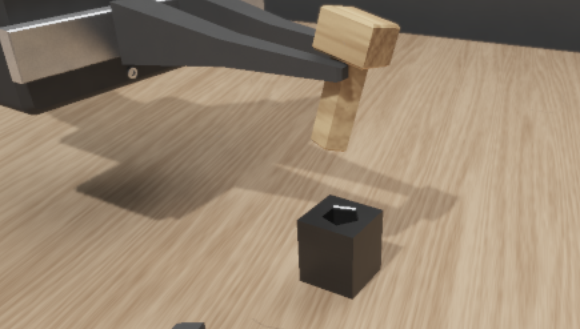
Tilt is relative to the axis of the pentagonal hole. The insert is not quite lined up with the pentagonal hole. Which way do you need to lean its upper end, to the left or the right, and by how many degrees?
To the left, 14.0°
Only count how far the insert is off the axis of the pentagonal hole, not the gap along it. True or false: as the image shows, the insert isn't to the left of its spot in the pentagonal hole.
False
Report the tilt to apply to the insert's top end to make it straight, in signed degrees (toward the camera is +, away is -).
+4.1°
